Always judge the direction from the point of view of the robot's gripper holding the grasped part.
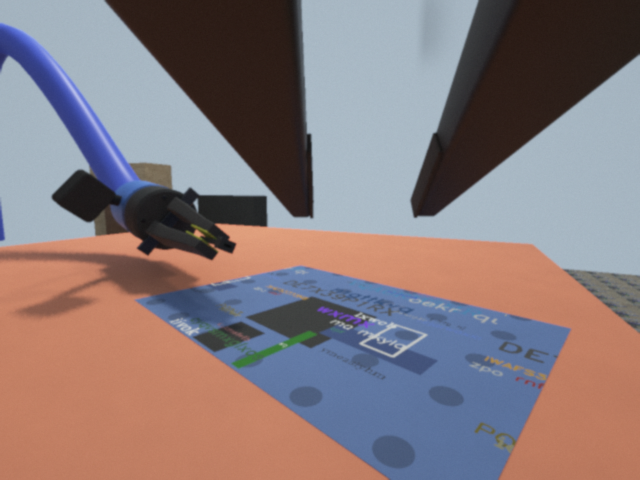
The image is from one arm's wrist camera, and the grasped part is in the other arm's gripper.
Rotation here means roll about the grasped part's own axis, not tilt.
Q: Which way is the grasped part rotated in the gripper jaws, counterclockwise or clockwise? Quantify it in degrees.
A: clockwise, 15°
